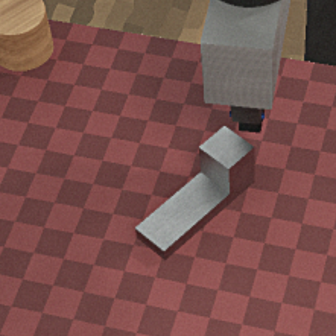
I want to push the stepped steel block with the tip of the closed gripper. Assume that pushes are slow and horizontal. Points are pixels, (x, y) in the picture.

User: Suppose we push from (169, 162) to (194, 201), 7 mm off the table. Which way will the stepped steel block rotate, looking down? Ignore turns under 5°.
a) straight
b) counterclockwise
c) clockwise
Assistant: b
